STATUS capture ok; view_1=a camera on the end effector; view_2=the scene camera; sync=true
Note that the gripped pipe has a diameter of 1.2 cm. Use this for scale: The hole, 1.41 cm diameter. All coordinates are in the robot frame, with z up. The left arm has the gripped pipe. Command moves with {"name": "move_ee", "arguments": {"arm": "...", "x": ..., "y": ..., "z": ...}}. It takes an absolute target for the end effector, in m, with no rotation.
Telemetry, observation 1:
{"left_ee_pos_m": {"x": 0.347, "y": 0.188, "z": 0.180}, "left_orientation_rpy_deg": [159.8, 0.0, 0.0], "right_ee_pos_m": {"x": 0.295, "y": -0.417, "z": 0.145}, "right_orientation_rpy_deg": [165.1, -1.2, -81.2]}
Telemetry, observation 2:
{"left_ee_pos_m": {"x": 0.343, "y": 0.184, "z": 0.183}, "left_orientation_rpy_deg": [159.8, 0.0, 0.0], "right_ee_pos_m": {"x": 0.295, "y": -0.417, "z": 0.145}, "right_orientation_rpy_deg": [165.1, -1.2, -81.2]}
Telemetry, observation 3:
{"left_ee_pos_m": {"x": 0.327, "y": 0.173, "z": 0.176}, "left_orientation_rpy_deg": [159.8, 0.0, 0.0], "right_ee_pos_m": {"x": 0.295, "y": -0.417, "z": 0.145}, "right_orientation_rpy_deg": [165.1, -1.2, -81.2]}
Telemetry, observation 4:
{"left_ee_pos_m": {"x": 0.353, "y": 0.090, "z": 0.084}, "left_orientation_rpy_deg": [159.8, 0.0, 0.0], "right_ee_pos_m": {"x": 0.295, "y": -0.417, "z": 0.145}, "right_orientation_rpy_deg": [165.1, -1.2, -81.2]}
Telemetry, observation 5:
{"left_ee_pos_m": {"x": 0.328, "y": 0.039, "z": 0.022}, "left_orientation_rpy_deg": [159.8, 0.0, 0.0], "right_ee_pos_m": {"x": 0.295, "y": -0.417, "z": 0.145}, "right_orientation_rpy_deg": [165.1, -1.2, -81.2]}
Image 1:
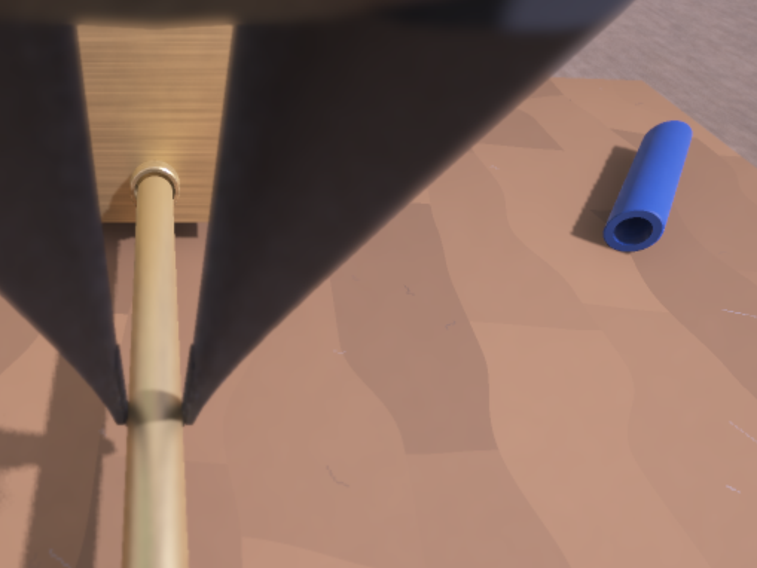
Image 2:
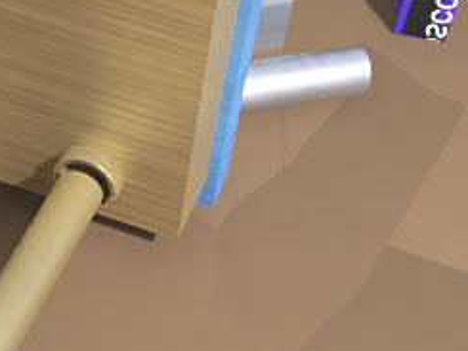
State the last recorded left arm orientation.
[159.8, 0.0, 0.0]
